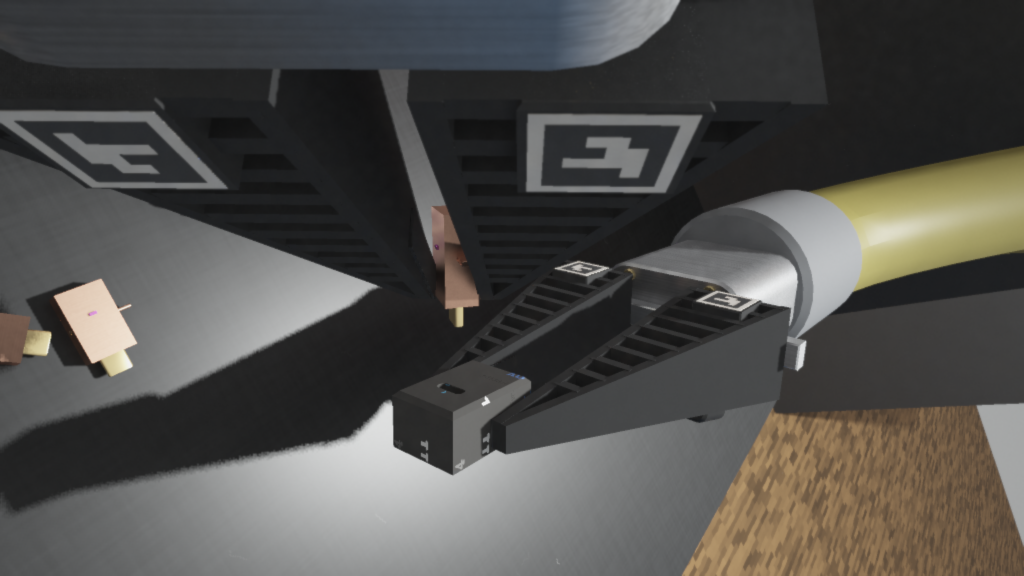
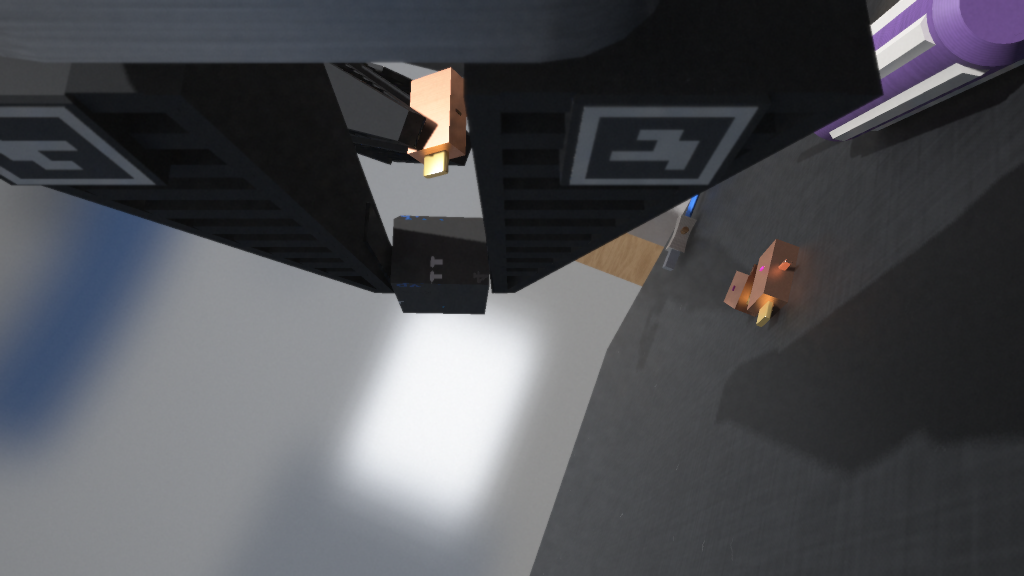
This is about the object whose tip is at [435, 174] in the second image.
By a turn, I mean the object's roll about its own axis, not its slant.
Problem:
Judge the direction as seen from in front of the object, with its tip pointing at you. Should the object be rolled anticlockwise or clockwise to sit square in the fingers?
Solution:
anticlockwise
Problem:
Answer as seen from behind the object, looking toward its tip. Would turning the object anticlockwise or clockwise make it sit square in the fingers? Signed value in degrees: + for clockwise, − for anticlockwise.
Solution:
+20
